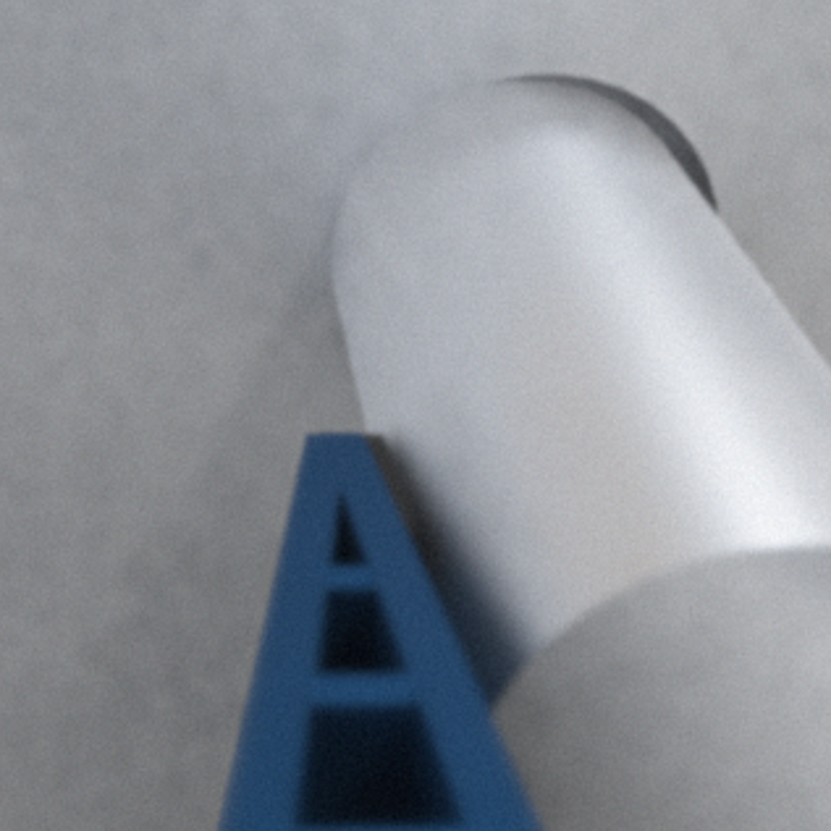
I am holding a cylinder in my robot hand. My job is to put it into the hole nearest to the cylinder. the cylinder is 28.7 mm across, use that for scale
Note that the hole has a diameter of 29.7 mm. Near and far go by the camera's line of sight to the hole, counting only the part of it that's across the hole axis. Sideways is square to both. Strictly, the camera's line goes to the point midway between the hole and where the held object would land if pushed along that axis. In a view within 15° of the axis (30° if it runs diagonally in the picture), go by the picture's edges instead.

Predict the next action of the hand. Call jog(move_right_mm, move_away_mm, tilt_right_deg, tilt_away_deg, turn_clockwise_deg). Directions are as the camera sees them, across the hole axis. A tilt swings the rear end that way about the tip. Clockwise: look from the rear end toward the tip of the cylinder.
jog(1.4, 0.9, 0, 0, 0)
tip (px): (511, 253)
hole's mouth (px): (531, 253)
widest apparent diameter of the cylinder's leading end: 367 px
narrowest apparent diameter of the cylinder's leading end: 324 px
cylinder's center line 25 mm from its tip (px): (576, 395)
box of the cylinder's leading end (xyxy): [332, 81, 692, 411]
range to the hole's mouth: 15.8 cm
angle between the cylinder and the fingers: 7 deg
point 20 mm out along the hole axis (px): (584, 363)
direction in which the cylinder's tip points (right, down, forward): [0.00, -0.44, 0.90]
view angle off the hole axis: 25 deg
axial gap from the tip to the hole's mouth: 0.2 mm
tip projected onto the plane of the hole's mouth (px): (510, 252)
